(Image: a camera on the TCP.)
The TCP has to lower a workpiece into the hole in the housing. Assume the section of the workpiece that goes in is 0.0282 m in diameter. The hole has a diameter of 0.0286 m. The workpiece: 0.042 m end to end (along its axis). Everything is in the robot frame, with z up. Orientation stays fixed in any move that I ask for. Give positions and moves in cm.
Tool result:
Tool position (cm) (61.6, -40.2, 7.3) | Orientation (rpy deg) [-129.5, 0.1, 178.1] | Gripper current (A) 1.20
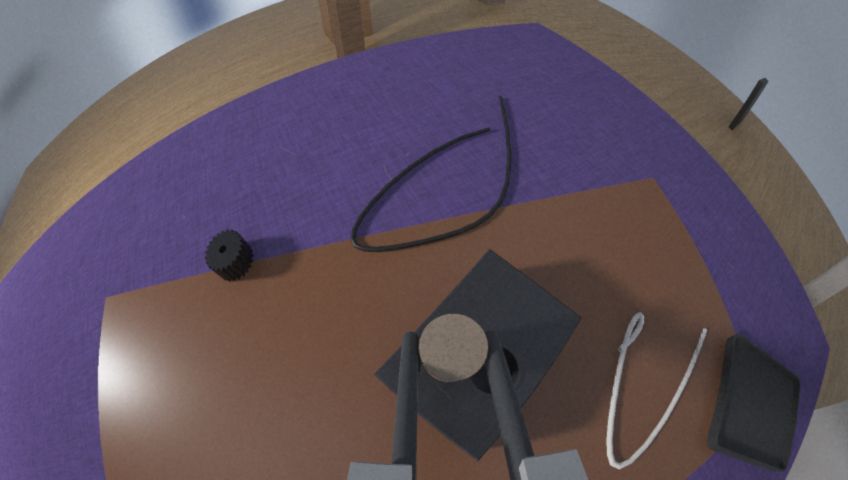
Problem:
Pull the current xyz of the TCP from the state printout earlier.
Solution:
(61.6, -40.2, 7.3)
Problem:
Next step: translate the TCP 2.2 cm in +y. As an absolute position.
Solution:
(61.6, -38.0, 7.3)
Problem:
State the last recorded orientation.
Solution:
[-129.5, 0.1, 178.1]
